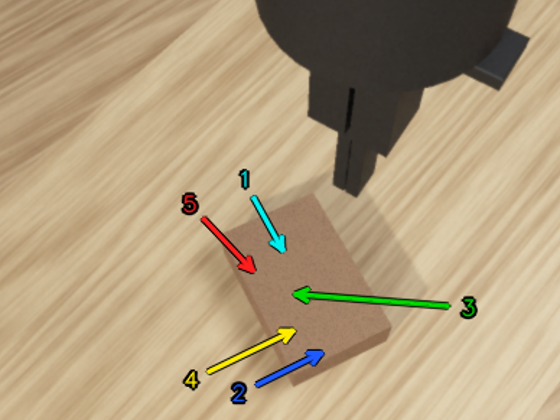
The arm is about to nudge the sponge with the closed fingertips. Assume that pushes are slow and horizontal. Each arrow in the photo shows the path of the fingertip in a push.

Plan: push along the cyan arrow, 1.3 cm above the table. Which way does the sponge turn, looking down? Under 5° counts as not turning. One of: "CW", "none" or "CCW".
none
